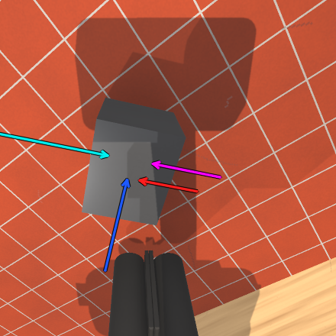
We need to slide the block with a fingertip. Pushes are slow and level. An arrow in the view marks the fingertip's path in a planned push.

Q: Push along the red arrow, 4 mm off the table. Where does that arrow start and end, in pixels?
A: From (197, 191) to (139, 180)

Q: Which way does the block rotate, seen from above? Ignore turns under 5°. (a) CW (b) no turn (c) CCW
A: a
